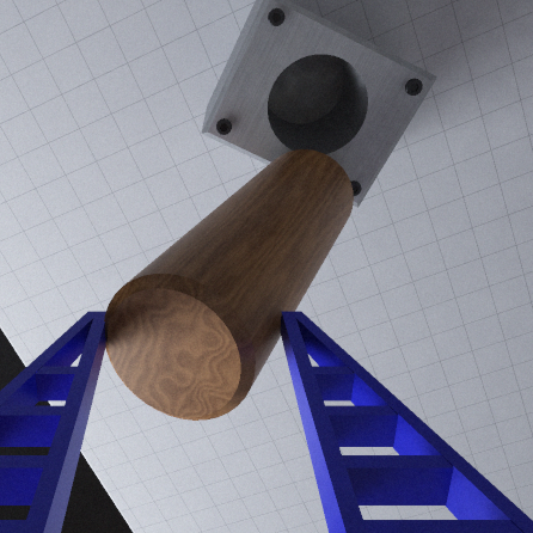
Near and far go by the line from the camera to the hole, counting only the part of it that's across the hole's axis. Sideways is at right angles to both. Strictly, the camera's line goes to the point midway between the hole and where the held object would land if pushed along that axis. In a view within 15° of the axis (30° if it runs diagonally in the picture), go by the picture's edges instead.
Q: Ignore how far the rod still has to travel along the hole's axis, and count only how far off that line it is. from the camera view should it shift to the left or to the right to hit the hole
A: to the right
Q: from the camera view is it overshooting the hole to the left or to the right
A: to the left
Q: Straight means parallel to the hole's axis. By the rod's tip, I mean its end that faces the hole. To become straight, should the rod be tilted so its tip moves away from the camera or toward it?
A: It should be tilted so its tip moves toward the camera.
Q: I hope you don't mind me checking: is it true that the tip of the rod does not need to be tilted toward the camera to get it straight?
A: No
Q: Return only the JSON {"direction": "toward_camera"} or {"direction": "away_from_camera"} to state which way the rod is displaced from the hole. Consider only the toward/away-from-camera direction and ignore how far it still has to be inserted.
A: {"direction": "away_from_camera"}
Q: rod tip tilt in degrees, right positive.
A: 17
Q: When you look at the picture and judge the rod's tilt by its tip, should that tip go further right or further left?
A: The tip should go further left.
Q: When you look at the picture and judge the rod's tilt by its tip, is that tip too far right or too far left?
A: The tip is too far right.
